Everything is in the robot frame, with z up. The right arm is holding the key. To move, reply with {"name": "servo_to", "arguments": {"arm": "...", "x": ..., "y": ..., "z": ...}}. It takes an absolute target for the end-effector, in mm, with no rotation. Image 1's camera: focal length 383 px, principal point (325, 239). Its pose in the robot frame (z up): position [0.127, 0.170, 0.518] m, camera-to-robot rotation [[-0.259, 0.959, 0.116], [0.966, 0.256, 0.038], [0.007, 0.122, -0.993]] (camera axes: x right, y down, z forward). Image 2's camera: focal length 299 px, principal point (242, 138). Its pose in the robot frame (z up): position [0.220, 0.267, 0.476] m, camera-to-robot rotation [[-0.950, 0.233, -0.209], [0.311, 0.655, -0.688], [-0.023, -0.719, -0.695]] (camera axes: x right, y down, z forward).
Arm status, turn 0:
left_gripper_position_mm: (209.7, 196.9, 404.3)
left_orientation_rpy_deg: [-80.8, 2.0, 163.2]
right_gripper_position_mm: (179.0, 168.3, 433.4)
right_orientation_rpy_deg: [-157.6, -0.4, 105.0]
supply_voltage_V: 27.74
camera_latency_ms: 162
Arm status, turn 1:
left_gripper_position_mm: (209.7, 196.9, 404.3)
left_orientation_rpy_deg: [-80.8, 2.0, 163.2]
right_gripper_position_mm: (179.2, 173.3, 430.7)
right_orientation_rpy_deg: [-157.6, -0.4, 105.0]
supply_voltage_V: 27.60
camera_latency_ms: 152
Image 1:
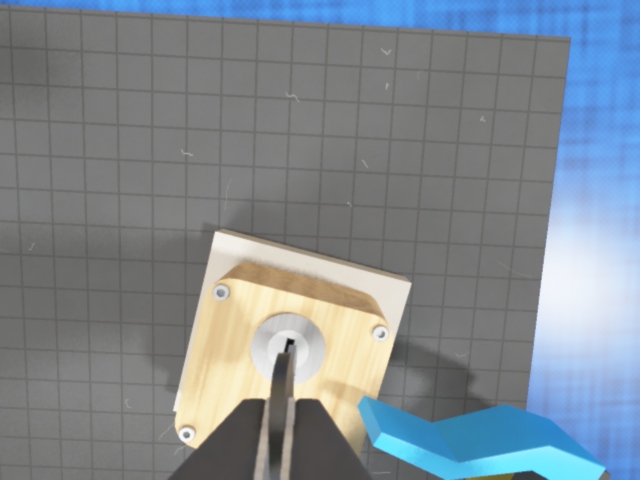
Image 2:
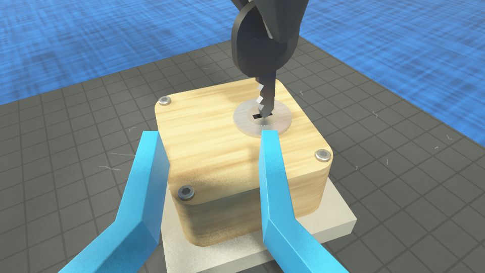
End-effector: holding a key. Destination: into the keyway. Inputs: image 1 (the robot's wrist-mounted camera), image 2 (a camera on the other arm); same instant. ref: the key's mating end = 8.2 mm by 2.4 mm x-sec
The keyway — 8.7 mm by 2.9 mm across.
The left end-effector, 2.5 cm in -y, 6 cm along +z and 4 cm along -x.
{"name": "servo_to", "arguments": {"arm": "left", "x": 169.7, "y": 171.9, "z": 464.3}}
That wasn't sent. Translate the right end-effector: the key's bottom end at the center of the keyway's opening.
{"name": "servo_to", "arguments": {"arm": "right", "x": 179.2, "y": 171.2, "z": 429.5}}
